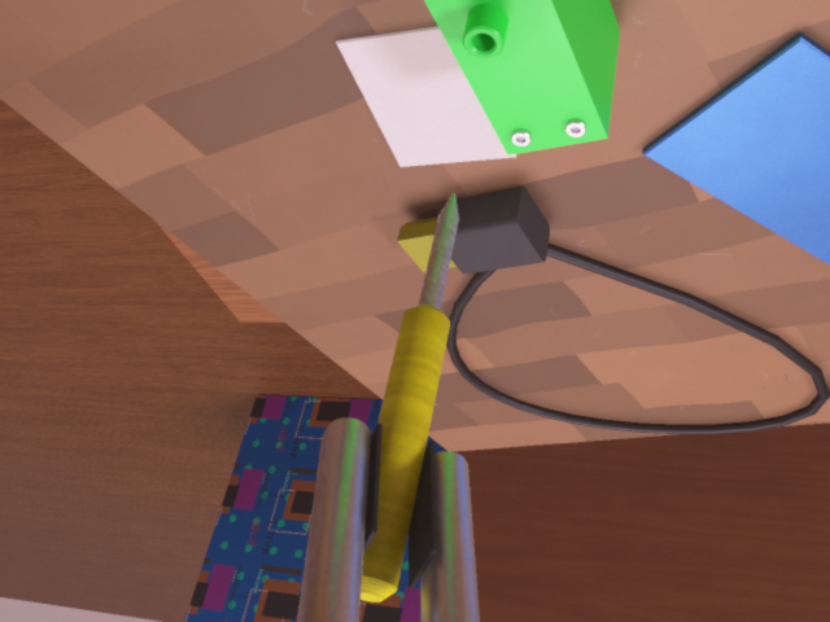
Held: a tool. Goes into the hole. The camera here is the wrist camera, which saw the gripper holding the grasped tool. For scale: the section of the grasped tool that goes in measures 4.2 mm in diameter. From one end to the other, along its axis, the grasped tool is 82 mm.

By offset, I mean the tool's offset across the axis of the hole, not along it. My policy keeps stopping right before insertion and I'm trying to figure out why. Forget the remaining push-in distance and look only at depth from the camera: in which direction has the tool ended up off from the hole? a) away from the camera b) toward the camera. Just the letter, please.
a

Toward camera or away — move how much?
21.9 mm toward the camera.

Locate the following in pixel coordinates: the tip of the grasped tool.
(453,194)

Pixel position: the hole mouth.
(482,44)

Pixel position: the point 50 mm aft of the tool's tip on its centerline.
(406,414)

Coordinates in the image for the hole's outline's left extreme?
(471,41)

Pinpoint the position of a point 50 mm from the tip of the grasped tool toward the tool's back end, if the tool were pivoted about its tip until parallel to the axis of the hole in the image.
(404,415)

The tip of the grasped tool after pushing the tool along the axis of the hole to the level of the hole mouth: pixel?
(469,121)

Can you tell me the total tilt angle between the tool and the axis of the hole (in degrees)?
0.6°
